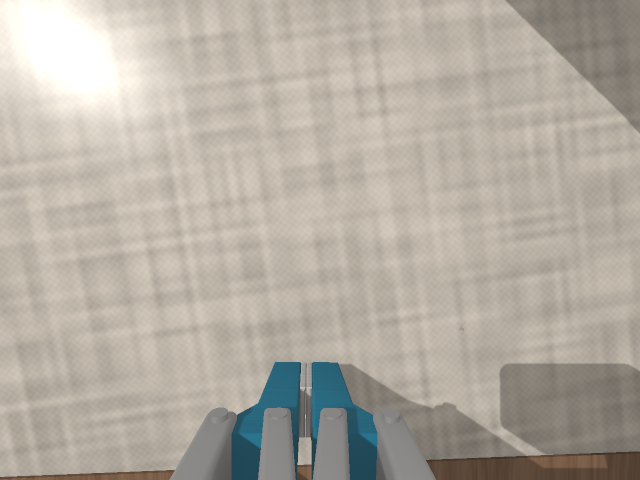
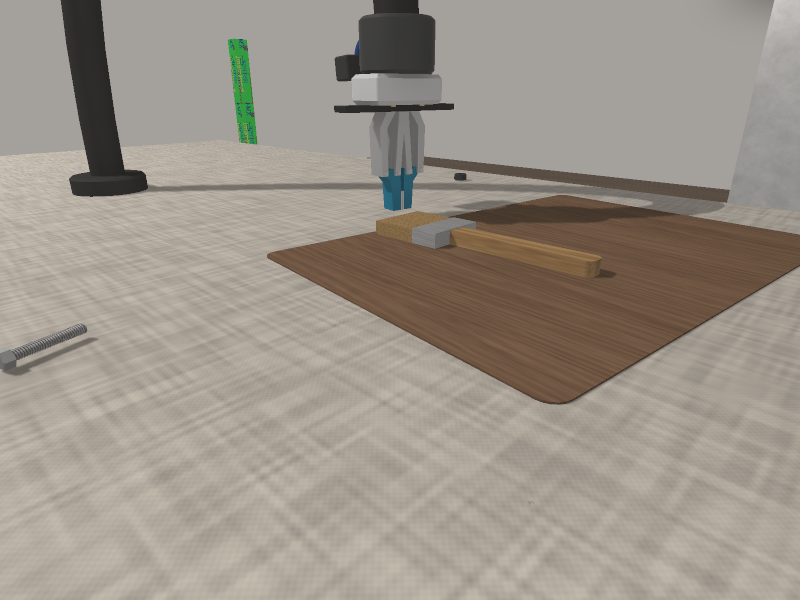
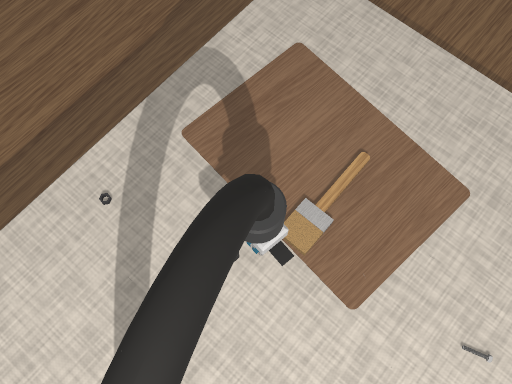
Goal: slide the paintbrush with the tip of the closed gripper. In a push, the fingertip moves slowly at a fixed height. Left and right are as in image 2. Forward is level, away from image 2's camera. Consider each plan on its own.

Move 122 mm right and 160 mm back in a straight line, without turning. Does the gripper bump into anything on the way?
Yes

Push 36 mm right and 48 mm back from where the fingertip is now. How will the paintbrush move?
It slides along with almost no turn.

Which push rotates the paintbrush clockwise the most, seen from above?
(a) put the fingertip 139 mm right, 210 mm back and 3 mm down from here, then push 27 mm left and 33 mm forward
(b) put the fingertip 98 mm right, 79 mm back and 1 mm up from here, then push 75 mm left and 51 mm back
(b)

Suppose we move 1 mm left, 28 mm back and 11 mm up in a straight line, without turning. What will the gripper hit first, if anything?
Nothing

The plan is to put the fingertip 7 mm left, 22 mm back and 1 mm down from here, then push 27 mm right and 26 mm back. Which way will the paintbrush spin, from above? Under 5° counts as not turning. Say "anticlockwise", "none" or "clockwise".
none

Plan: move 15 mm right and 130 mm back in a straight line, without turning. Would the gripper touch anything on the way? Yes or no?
Yes

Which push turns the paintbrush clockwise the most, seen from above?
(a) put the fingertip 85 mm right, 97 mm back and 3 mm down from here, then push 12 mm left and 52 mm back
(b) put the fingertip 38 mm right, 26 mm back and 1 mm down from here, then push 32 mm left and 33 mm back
(a)
